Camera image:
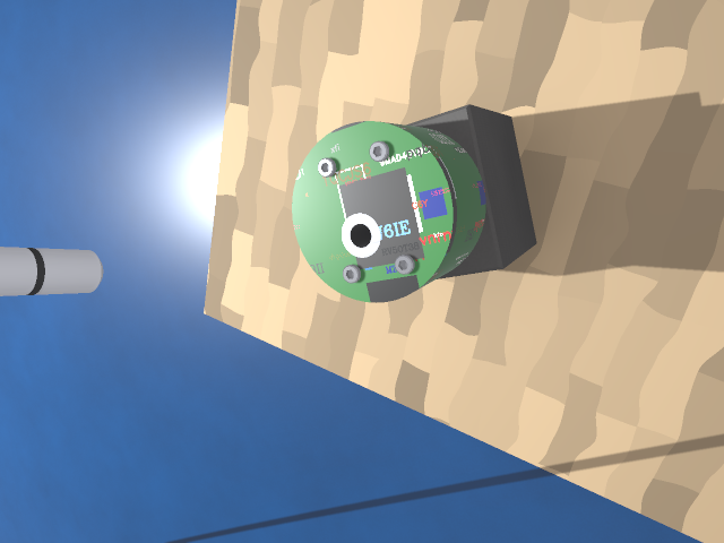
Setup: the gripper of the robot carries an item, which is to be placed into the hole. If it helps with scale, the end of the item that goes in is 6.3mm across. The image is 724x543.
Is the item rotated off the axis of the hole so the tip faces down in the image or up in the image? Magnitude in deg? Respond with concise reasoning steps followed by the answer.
Tip at (94, 271)
10 mm back along its center line: (23, 271)
If it were straight, that would be at (25, 285)
The difference has a component of 14.1 px up in the image
At about 7.57 px/mm, that's 14.1 / 7.57 = 1.9 mm
Its tail end leans asin(1.9 / 10) = 11° that way, so its tip points down in the image
So: 11 degrees down

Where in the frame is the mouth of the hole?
(360, 235)

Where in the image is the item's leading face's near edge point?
(103, 269)

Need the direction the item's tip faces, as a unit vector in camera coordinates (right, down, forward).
[0.49, 0.00, 0.87]

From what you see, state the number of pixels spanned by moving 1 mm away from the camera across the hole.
3.1

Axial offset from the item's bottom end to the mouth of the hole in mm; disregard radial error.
81.7 mm

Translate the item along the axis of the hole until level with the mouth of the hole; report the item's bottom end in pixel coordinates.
(356, 217)

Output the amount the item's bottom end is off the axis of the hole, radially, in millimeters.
5.3
